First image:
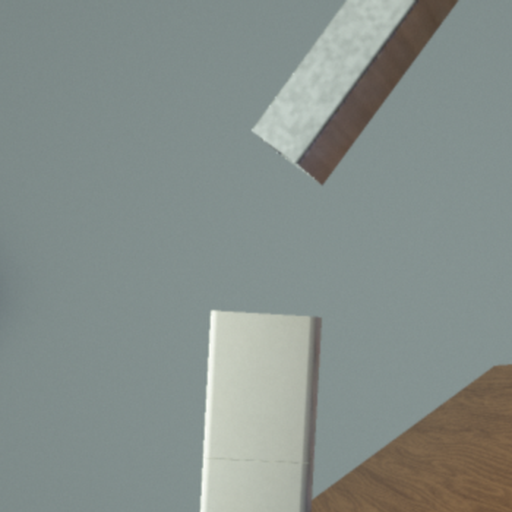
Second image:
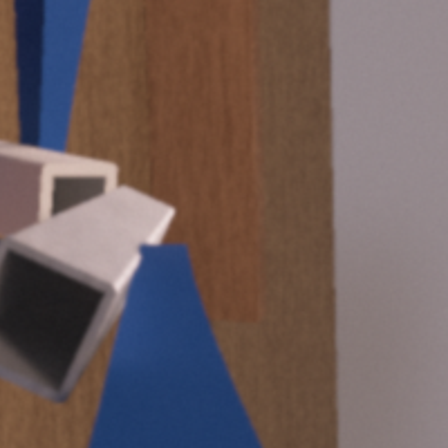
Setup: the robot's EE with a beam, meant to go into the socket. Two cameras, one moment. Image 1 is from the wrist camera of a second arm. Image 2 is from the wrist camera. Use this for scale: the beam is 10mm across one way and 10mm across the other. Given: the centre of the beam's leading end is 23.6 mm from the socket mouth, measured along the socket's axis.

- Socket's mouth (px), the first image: [269, 314]
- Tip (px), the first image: [287, 158]
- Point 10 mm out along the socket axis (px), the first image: [273, 248]
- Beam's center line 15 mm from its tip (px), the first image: [346, 77]
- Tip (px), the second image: [135, 224]
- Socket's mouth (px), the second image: [78, 205]
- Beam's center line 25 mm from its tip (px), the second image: [125, 233]
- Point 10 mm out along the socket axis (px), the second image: [104, 212]
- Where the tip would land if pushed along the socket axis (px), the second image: [71, 206]
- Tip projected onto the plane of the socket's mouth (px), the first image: [279, 315]
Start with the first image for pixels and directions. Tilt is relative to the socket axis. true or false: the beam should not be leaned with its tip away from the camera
true
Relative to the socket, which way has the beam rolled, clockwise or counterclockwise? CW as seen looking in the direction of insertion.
Clockwise
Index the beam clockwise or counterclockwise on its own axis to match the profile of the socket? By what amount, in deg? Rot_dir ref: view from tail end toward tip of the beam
23° counterclockwise
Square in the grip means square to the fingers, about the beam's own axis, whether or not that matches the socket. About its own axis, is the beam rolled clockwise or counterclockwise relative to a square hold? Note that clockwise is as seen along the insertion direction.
Clockwise
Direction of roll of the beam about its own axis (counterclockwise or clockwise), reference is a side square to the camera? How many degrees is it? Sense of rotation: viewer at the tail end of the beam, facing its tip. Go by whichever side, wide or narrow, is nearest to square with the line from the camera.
31° clockwise
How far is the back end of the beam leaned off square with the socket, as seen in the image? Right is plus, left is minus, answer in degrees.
33°
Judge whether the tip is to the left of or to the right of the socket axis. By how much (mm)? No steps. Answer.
1.4 mm right
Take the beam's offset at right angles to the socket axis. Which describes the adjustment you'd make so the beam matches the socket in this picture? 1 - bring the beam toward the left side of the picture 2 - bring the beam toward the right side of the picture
1
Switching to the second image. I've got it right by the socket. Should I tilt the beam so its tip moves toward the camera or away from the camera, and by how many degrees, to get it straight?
Tip toward the camera, 33°
